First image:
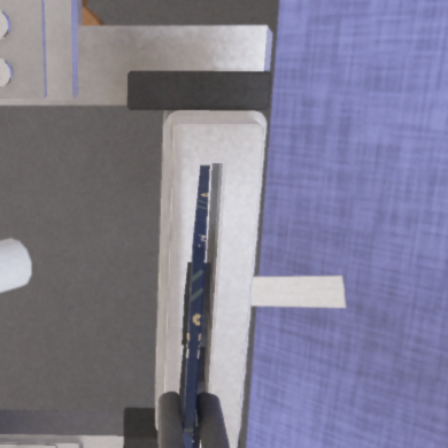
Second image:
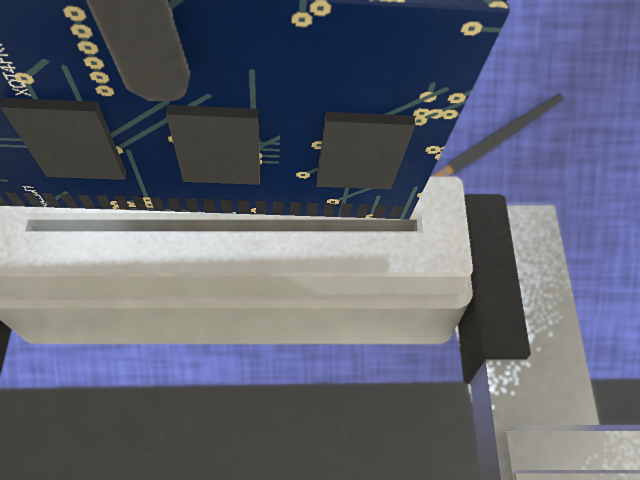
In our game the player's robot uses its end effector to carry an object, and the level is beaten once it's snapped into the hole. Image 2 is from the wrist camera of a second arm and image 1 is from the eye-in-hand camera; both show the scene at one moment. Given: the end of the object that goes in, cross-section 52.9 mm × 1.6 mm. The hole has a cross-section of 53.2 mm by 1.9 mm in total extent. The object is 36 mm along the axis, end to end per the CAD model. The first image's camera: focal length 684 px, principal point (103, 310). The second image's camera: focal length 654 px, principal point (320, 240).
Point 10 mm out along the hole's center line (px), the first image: (213, 323)
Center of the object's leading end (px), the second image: (190, 206)
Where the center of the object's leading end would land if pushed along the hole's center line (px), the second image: (203, 243)
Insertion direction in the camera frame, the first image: [0.06, -0.38, 0.92]
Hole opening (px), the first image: (209, 303)
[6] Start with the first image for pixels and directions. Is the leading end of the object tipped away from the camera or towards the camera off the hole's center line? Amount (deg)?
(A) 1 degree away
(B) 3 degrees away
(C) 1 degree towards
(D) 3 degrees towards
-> D
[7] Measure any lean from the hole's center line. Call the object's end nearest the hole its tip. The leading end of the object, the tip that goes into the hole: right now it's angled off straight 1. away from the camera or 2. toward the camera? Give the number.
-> 2
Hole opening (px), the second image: (221, 223)
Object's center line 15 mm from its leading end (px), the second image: (174, 142)
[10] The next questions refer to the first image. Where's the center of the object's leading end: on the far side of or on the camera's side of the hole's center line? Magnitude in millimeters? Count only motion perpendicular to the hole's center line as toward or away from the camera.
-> 2.8 mm to the camera's side
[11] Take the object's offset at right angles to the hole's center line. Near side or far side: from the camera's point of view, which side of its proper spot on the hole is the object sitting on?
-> Near side
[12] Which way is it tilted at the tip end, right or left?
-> right
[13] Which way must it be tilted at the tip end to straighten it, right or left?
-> left
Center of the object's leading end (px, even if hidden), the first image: (196, 311)
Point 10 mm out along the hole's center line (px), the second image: (210, 183)
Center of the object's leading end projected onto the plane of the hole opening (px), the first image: (193, 292)
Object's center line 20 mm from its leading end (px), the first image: (192, 369)
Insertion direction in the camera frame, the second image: [0.00, 0.46, 0.89]
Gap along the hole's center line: 9.7 mm
